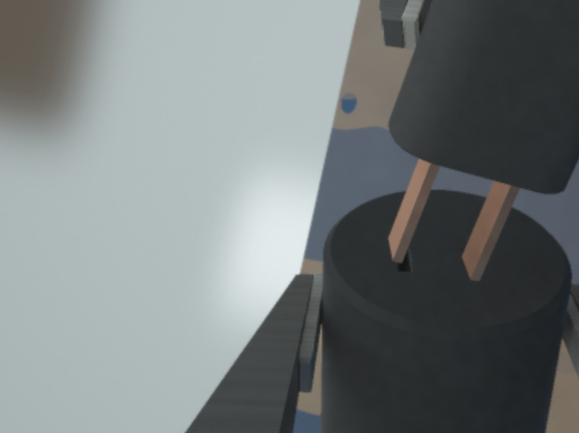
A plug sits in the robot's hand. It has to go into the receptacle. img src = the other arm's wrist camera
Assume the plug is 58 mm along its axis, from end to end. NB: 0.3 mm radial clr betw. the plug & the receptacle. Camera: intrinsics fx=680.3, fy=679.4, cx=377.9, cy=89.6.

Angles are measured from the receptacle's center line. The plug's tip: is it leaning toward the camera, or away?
toward
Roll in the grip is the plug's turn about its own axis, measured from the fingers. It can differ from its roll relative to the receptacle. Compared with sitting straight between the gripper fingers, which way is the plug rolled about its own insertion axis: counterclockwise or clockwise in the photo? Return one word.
counterclockwise
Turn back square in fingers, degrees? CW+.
+22°
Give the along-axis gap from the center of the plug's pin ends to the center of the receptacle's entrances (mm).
10.9
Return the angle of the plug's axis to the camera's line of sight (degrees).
62
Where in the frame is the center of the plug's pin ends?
[432, 261]
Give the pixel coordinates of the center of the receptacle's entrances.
[438, 259]
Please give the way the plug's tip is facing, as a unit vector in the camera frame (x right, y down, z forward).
[-0.32, 0.90, 0.28]
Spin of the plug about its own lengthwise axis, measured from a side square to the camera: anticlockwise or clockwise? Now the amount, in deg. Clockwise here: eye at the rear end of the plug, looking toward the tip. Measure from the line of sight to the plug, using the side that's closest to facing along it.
21° anticlockwise
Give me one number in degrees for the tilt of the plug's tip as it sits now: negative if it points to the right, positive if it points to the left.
+16°
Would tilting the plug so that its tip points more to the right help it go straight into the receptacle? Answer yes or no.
yes
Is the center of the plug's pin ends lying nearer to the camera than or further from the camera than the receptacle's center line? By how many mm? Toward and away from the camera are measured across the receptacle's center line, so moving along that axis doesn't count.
16.3 mm nearer
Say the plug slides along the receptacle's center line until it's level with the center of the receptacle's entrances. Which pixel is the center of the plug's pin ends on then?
[427, 317]
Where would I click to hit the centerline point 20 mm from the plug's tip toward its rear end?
[478, 149]
